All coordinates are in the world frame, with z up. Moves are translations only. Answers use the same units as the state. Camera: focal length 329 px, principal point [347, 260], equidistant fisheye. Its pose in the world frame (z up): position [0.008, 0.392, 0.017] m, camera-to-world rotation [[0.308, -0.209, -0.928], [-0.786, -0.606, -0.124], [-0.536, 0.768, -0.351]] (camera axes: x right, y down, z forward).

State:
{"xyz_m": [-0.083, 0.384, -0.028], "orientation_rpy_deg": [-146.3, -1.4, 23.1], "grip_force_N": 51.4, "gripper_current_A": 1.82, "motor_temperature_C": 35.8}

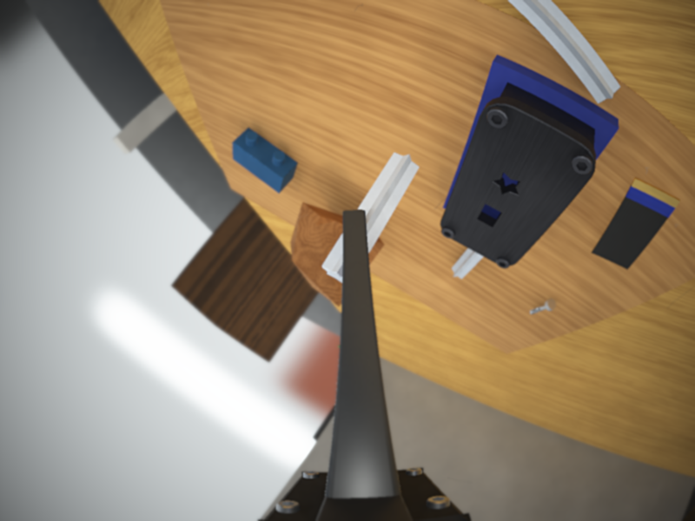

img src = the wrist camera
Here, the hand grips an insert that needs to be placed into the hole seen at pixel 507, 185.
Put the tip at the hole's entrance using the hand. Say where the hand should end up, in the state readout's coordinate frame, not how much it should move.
[-0.070, 0.352, -0.040]
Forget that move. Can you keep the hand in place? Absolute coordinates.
[-0.083, 0.384, -0.028]
